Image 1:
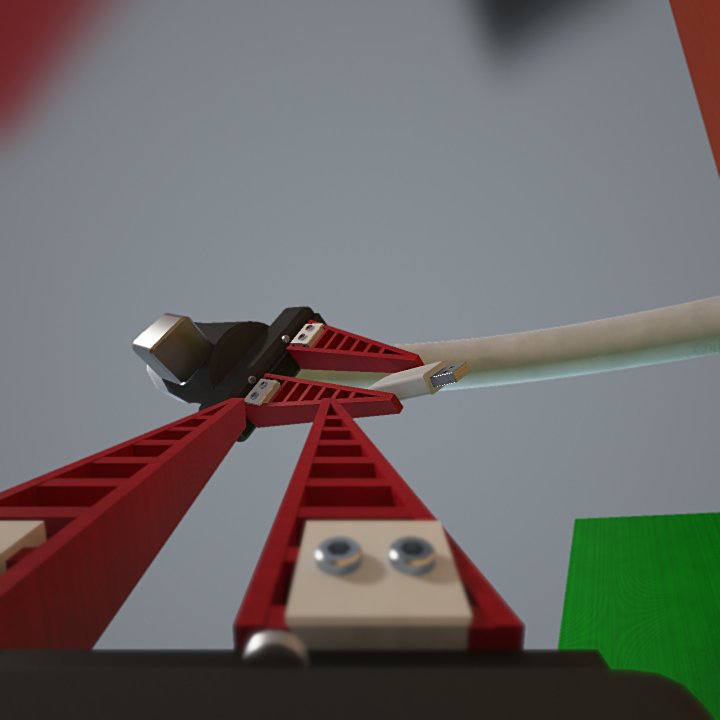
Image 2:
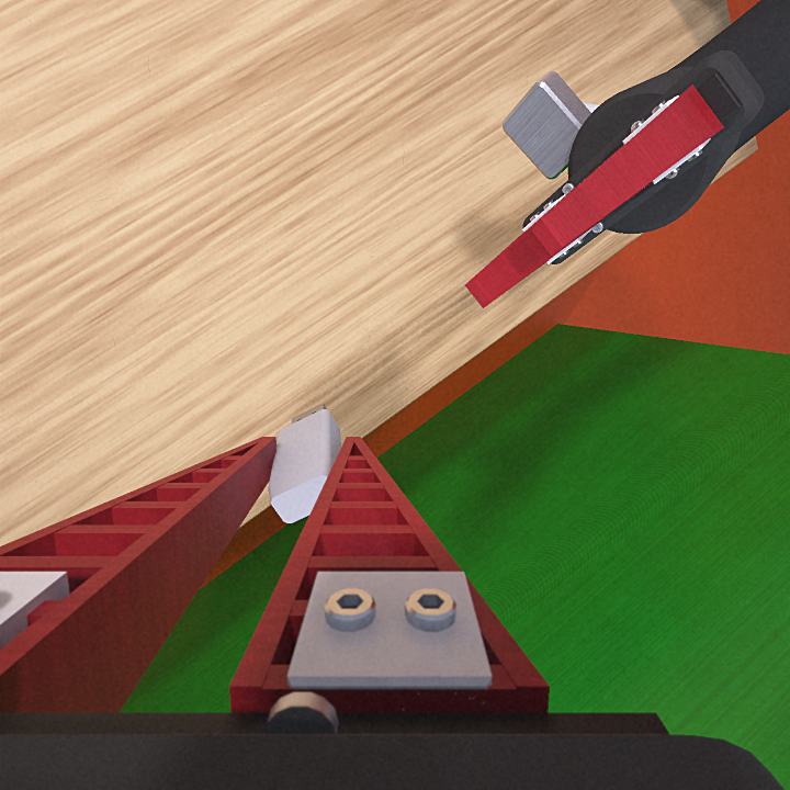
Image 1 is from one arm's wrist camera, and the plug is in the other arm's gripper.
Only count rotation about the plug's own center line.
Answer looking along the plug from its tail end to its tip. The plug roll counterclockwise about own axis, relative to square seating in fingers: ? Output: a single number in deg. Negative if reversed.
25

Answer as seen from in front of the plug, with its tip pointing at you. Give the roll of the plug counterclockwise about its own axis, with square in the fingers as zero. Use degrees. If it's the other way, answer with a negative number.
-25
